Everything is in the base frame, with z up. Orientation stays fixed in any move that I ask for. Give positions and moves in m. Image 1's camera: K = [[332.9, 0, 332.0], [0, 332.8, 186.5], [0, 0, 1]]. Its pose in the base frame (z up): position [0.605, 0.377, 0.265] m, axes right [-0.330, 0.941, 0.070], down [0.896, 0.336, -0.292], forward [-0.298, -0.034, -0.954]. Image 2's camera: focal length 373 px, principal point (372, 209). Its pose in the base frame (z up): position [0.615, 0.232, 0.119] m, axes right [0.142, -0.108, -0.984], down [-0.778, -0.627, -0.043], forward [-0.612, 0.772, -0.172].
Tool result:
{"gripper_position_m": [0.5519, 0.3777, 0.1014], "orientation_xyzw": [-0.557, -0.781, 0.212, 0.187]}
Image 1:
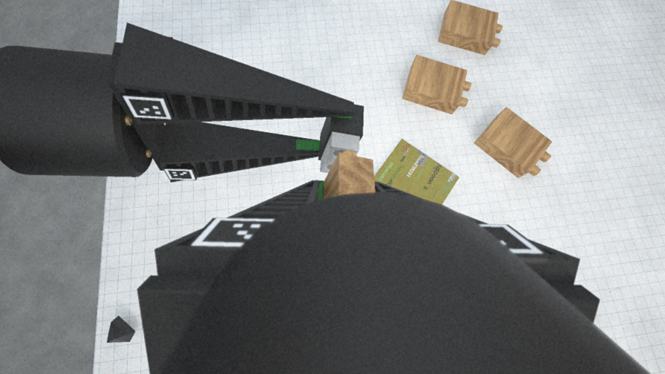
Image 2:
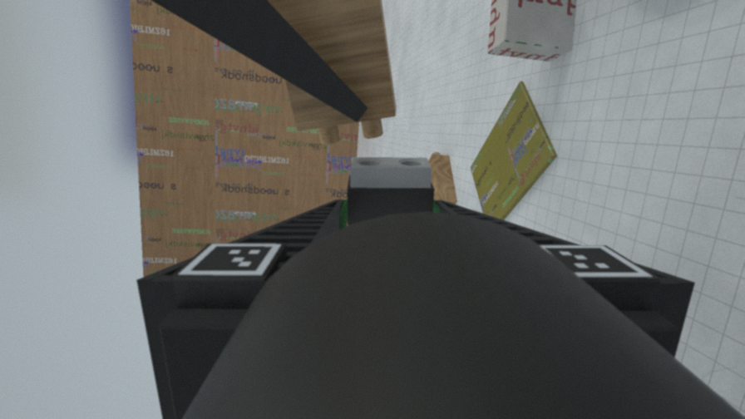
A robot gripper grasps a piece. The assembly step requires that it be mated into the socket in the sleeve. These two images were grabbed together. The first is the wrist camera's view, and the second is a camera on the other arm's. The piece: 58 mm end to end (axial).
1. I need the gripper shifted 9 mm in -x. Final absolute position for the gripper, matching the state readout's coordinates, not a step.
[0.5429, 0.3777, 0.1014]
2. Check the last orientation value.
[-0.557, -0.781, 0.212, 0.187]
